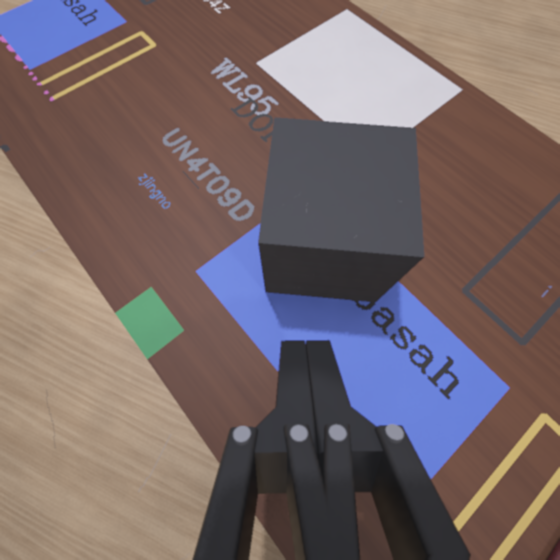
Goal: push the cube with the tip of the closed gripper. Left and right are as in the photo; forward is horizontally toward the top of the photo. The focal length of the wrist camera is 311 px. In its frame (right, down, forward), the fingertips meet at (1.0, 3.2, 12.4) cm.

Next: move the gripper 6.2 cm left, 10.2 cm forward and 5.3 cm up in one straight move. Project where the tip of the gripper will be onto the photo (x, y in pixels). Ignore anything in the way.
(130, 43)

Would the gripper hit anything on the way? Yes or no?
Yes

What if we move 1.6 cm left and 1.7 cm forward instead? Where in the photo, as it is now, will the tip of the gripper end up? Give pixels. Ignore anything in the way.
(265, 318)

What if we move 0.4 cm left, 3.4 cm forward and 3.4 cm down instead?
(290, 302)
